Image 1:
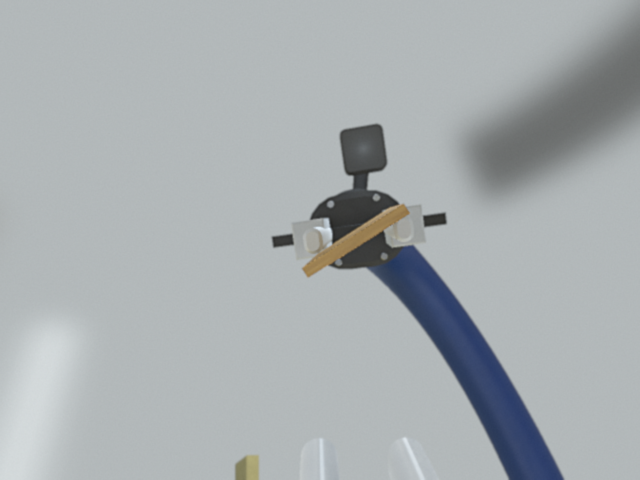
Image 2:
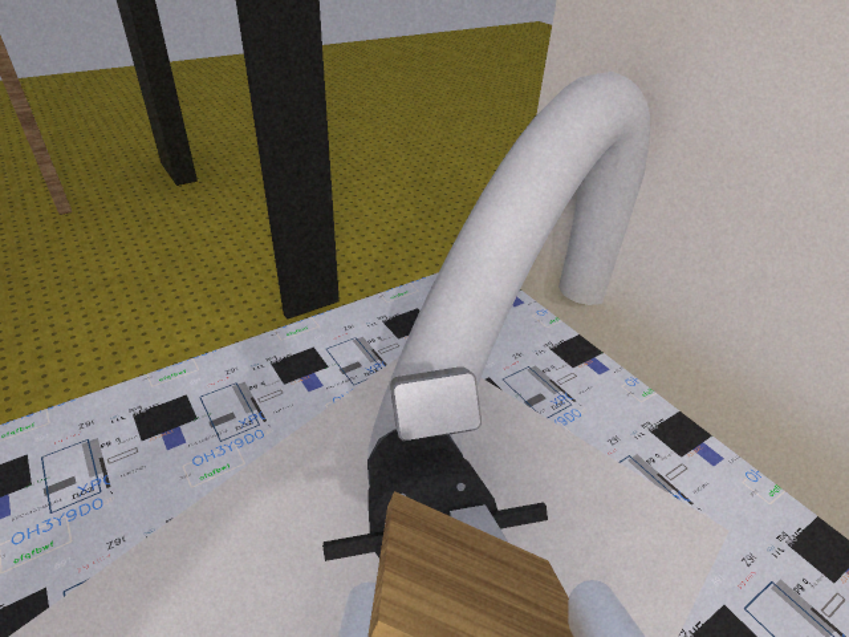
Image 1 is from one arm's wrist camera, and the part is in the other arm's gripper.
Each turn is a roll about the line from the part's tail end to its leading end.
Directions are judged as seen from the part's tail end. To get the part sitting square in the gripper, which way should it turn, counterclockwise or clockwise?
Counterclockwise
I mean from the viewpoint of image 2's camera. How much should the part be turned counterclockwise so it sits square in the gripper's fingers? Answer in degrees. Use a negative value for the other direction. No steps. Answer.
25
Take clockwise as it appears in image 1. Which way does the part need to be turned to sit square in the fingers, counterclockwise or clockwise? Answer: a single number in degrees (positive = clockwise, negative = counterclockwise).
25
